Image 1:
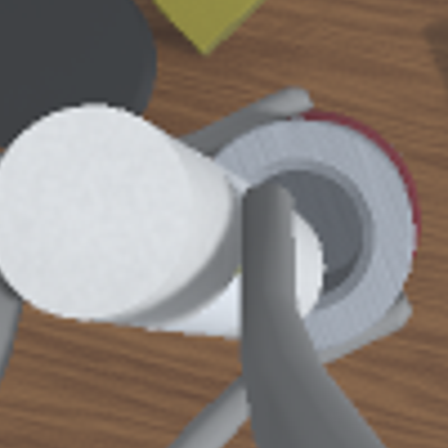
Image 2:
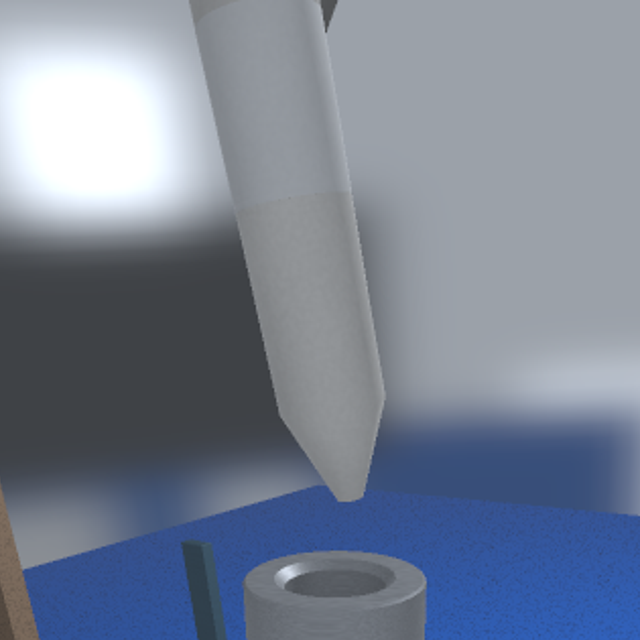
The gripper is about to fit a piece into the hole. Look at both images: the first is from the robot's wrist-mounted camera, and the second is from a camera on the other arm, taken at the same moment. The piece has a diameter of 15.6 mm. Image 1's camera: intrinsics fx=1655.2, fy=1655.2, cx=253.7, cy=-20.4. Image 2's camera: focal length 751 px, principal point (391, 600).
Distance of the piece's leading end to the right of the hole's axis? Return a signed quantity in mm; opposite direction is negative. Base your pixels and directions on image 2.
3

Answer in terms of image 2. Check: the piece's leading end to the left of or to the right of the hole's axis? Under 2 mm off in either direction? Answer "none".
Right

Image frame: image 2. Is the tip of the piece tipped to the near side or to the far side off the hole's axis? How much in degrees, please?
Far side, 1°

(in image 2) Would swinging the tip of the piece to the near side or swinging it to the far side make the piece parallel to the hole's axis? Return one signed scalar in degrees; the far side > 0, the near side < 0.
-1

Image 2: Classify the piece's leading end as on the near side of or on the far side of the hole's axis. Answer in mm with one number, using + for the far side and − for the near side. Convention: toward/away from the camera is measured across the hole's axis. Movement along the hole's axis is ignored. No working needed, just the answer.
-4

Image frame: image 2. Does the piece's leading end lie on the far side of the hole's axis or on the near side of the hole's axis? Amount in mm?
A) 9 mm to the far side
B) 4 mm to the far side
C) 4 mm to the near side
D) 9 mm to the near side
C

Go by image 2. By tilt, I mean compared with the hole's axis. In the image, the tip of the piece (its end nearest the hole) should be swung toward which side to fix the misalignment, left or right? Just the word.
left

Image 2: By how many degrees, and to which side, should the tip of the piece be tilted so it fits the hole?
10° to the left

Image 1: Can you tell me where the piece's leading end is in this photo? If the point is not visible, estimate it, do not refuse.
(276, 276)

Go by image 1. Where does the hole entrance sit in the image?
(297, 235)

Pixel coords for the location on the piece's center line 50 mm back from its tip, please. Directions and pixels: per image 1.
(181, 243)

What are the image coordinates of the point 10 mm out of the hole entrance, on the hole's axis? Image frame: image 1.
(293, 241)

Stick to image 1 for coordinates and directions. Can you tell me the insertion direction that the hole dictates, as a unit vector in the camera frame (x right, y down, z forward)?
[0.08, 0.09, 0.99]

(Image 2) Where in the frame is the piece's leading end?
(350, 498)

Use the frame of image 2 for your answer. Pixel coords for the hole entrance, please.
(335, 576)

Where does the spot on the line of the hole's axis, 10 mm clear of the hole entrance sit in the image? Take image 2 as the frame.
(334, 516)

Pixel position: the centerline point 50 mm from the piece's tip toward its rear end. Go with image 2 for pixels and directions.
(277, 119)

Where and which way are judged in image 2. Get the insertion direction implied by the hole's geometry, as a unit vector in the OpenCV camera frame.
[-0.01, 0.94, 0.35]

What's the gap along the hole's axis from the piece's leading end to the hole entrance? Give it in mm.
14 mm

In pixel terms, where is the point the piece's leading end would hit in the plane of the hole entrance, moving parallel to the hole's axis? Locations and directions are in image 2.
(351, 583)

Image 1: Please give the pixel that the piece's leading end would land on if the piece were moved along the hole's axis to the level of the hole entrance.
(283, 266)

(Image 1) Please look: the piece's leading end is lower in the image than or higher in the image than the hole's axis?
Lower

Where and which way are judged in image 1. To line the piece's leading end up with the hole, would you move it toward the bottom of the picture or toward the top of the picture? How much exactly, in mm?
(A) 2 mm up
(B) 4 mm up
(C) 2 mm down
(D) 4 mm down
B
